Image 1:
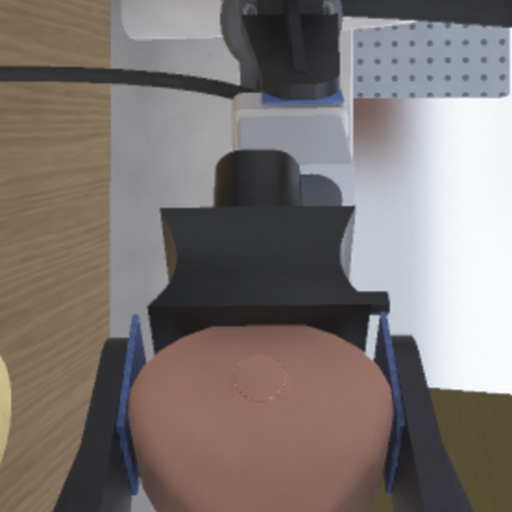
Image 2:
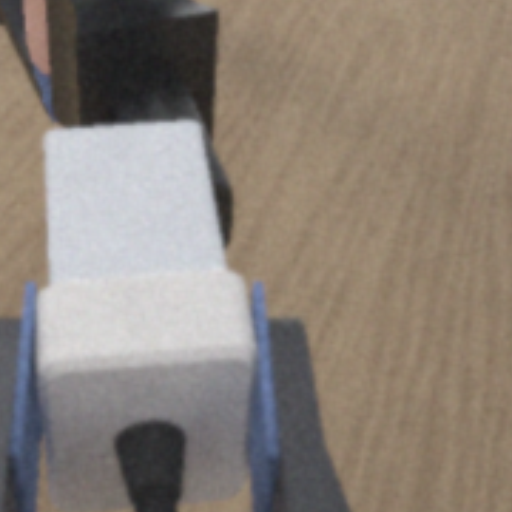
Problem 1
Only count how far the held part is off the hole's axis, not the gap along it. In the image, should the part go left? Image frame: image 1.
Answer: No
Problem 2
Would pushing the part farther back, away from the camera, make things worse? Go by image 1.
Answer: No
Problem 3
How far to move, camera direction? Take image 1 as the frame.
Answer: 10 mm away from the camera.
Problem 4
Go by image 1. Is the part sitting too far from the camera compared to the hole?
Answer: No
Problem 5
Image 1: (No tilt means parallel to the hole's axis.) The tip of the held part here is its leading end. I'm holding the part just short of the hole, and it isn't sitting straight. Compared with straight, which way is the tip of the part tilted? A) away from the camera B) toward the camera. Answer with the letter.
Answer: B
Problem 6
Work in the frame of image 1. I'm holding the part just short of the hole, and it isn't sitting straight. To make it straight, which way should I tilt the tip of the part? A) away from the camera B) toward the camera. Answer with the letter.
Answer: A
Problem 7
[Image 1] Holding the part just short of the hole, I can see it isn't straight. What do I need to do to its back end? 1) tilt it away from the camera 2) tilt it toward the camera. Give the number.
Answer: 2
